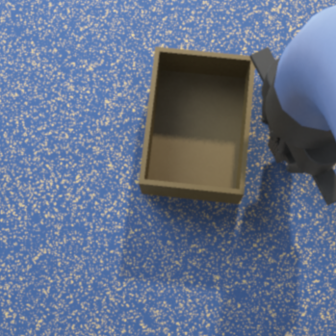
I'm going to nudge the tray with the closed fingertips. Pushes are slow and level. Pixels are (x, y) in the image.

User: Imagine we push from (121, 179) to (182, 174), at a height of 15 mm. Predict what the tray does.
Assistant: It slides, and turns counterclockwise by about 25° (seen from above).
